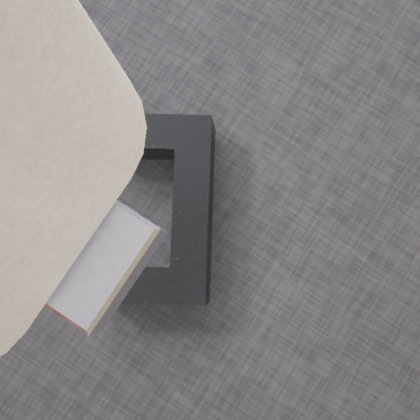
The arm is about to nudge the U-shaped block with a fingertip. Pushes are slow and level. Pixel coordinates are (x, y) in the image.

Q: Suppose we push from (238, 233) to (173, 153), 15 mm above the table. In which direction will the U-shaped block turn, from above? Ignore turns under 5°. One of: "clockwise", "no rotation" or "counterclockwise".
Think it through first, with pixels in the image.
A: In the image, it goes mostly up.
The center of mass is at (170, 210).
The push's line passes right of the center of mass.
Pushing up, right of the center of mass, turns it counterclockwise.
Answer: counterclockwise
